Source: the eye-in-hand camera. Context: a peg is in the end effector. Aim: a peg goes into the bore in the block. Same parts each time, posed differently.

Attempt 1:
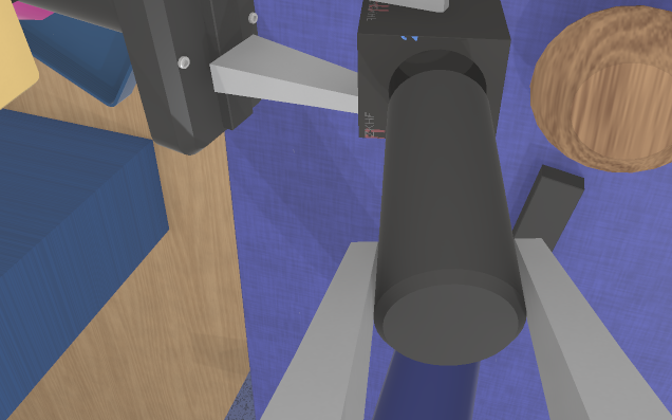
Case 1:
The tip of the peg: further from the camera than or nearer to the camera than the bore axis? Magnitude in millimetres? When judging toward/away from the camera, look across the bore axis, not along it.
0.0 mm
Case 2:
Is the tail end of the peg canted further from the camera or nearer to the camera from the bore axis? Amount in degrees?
0.1 deg nearer
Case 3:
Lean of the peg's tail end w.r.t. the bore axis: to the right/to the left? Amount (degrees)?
0.0 deg
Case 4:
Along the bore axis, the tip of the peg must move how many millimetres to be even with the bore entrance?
9.8 mm

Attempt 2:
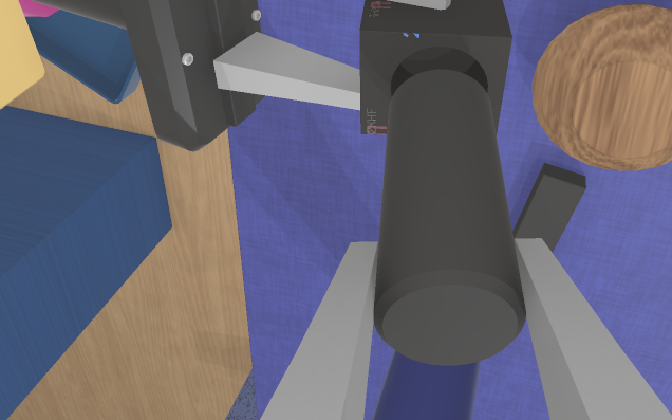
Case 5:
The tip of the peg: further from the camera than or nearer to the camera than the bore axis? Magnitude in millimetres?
0.1 mm nearer
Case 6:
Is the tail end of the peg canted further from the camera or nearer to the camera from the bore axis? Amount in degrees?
0.0 deg
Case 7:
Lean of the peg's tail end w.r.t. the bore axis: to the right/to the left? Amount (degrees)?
0.0 deg
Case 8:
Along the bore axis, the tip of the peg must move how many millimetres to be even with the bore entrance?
11.5 mm

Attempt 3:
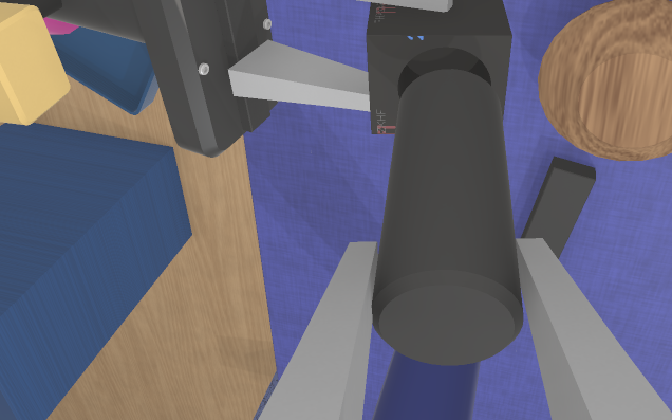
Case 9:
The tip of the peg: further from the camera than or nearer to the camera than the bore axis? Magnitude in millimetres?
4.4 mm nearer
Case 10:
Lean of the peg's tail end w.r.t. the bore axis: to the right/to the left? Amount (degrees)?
3.1 deg left
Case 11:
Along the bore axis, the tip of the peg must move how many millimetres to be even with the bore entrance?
18.7 mm

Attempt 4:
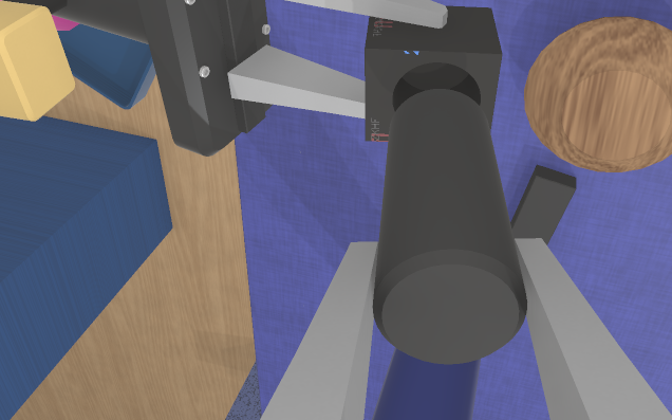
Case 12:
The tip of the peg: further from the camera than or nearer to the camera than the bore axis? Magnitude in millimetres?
6.1 mm nearer
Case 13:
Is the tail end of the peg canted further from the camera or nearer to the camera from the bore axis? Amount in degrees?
8.5 deg nearer
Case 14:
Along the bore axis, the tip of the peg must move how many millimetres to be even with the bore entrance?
26.0 mm

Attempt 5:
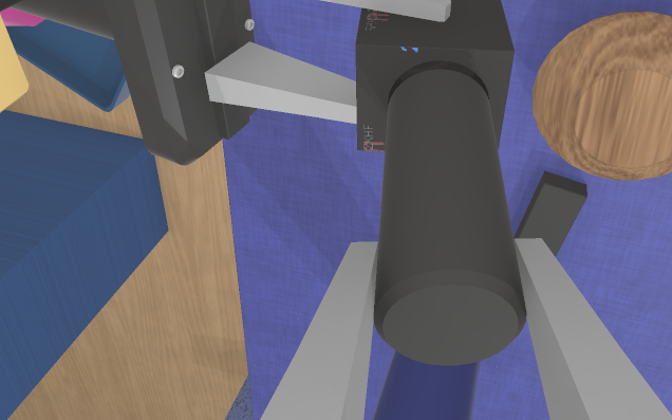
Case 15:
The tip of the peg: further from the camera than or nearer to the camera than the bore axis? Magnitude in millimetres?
0.0 mm
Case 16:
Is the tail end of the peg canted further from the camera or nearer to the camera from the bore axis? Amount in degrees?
0.0 deg
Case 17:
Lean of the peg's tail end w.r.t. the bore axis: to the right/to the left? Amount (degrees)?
0.0 deg
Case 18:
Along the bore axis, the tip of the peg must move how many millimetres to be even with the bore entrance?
2.7 mm
